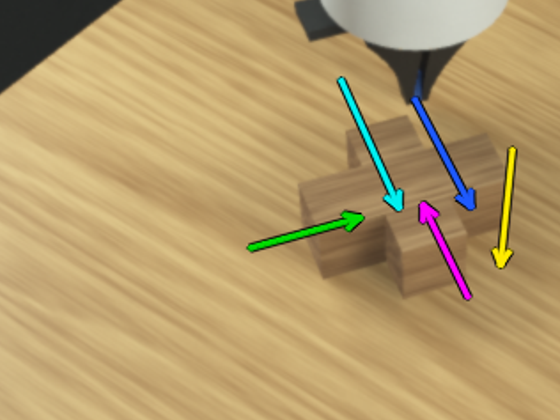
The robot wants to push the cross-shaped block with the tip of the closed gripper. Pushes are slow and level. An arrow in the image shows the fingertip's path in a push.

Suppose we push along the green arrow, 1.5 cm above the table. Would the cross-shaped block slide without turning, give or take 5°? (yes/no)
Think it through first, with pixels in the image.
The push goes from [250, 248] to [359, 217].
In the image, it goes mostly right.
The center of mass is at [405, 205].
The push's line passes through the center of mass.
Pushing right, through the center of mass, slides it with almost no turn.
Answer: yes
